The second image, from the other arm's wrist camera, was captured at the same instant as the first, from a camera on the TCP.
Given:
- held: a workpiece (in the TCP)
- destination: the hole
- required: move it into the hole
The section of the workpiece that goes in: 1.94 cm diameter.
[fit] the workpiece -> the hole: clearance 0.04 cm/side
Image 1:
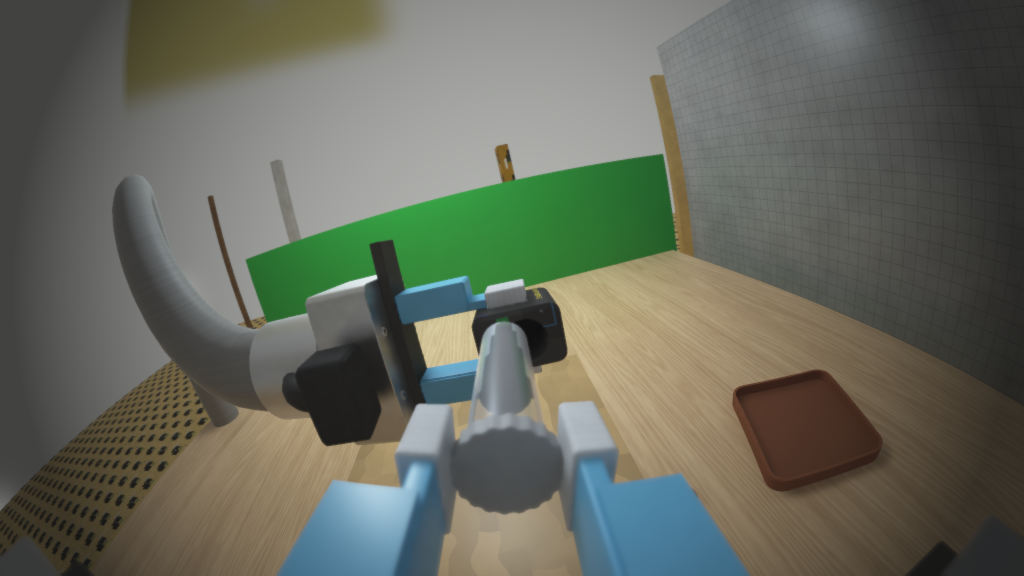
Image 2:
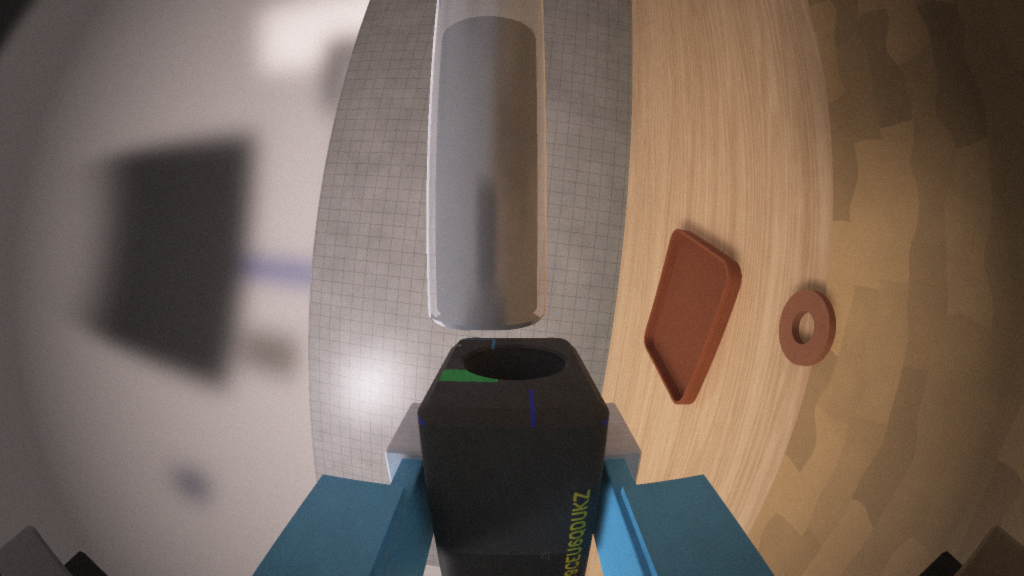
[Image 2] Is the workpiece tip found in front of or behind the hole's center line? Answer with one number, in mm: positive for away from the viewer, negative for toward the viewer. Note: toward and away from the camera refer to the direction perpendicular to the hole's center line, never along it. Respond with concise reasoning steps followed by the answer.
Image 2: leading end at [487, 318], hole at [514, 359]
Image 1: leading end at [504, 342], hole at [526, 340]
Let g be the gap along the axis, d the offset away from image 2's camera, and s the offset to the right in image 2
s ≈ -4.9 mm
In image 2 it looks 6.9 mm out along the axis: 0.94 g + 0.33 d + 0.01 s = 6.9
In image 1 it looks -9.4 mm across the axis (right is positive): 1.0 d + 0.04 s = -9.4
Solving: g = 10.6 mm, d = -9.2 mm
Answer: -9.2

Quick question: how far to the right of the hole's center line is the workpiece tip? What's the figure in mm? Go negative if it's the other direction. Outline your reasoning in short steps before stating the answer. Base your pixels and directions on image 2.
Leading end at [487, 318], hole at [514, 359]
Gap along the axis ≈ 10.6 mm
Pushed straight in, it lands at [488, 377]
Its miss has a component of 26.5 px to the left
Scale that way ≈ 5.39 px/mm
Offset = 26.5 / 5.39 = 4.9 mm
Answer: -4.9
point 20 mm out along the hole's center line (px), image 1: [529, 355]
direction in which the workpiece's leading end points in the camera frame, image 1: [-0.03, -0.17, 0.99]
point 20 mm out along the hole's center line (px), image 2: [514, 258]
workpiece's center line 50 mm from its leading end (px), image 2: [489, 35]
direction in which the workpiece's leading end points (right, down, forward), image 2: [0.00, 0.99, 0.13]
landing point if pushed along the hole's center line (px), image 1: [504, 335]
